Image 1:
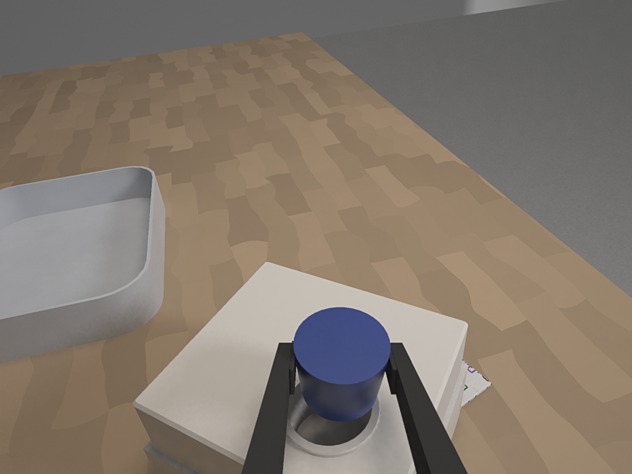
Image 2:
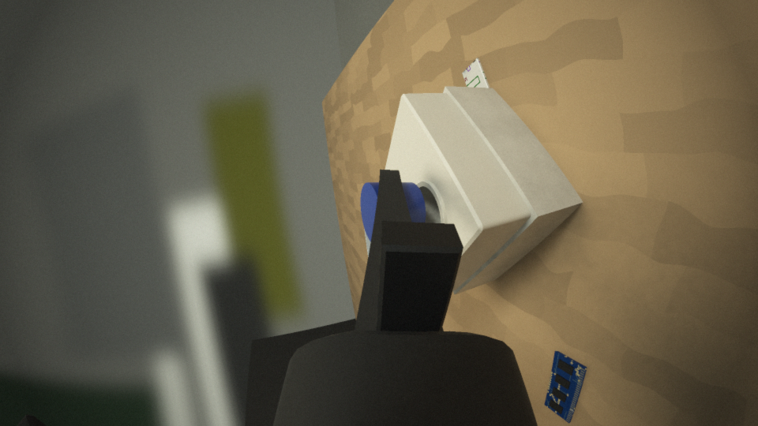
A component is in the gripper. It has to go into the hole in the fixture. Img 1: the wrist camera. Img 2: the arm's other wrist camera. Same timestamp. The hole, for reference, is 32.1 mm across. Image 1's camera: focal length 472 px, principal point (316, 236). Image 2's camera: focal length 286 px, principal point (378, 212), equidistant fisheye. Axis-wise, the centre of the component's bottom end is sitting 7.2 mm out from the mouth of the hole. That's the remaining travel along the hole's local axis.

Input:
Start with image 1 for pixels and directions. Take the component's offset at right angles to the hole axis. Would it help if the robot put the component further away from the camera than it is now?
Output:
No
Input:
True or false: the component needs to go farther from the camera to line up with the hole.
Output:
False
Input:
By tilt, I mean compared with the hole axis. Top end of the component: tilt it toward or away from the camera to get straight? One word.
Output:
away
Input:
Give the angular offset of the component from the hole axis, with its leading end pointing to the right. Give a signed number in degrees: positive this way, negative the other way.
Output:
-4.0
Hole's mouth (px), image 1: (329, 405)
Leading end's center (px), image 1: (339, 386)
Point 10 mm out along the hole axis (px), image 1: (327, 389)
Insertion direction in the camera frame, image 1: [0.07, 0.81, 0.59]
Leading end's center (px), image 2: (413, 207)
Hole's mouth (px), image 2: (426, 214)
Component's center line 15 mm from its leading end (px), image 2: (388, 211)
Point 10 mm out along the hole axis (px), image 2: (410, 217)
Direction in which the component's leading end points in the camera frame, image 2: [0.93, -0.14, 0.34]
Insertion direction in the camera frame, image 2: [0.94, -0.18, 0.27]
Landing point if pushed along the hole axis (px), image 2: (424, 205)
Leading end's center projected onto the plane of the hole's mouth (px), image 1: (340, 398)
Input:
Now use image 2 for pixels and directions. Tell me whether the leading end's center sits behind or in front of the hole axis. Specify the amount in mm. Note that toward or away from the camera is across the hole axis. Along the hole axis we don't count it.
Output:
Behind, 0.3 mm
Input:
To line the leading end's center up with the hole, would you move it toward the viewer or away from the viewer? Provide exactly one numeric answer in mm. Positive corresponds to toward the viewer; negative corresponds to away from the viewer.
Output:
0.3
